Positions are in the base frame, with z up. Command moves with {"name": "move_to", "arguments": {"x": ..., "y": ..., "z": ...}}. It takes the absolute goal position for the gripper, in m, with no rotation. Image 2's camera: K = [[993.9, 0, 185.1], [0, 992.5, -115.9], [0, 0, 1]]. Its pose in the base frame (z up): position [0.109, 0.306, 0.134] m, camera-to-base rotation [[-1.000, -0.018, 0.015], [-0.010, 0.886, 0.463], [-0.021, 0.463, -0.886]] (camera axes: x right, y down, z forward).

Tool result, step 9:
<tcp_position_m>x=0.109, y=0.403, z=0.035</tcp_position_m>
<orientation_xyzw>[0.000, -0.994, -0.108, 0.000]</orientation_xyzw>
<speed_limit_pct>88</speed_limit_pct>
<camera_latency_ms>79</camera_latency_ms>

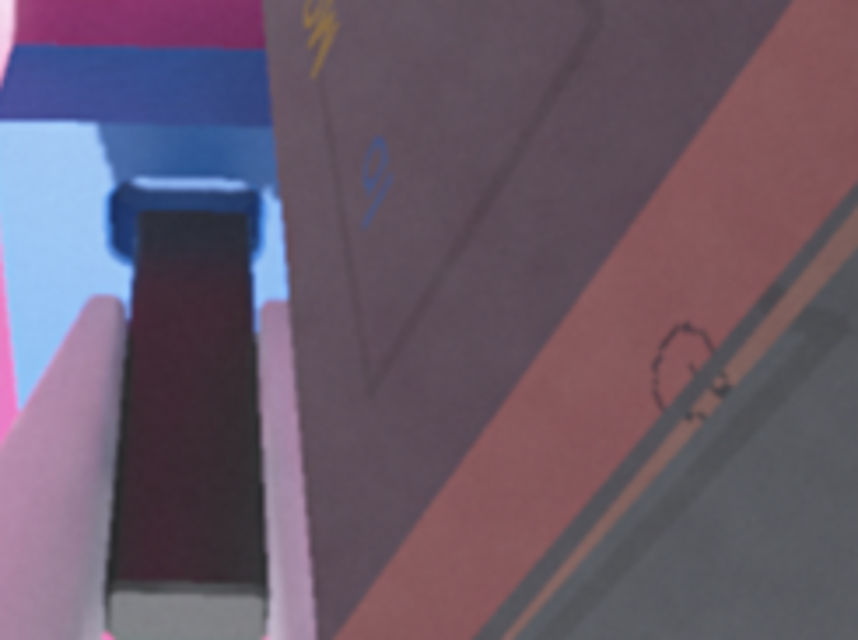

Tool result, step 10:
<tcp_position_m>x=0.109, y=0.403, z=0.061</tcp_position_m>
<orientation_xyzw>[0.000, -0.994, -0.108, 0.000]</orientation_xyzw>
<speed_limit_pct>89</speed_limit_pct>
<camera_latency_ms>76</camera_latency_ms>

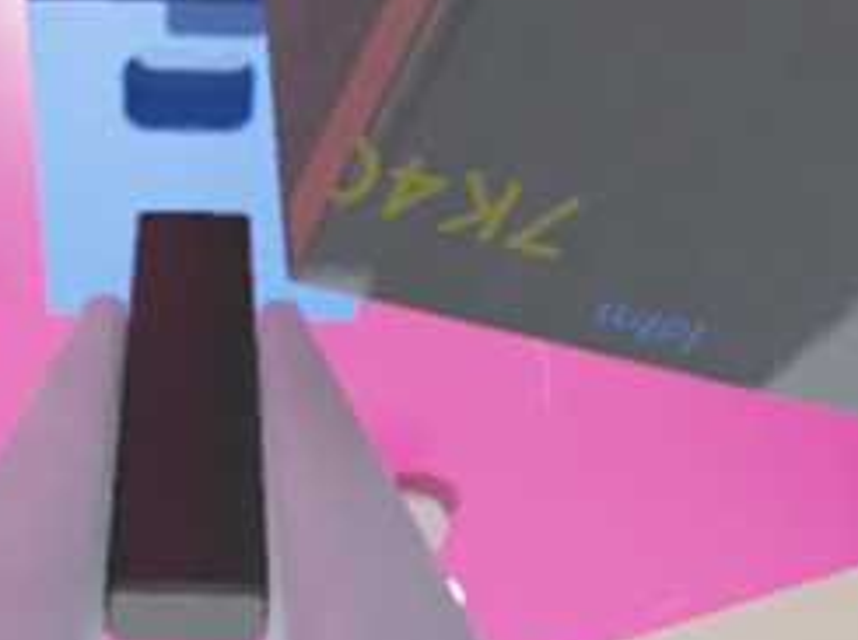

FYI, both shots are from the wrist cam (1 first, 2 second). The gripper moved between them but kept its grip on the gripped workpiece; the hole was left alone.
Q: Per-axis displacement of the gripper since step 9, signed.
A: x=0.000, y=0.000, z=0.026

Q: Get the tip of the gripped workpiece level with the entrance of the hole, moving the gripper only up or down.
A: {"name": "move_to", "arguments": {"x": 0.109, "y": 0.403, "z": 0.033}}

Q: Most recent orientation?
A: [0.000, -0.994, -0.108, 0.000]
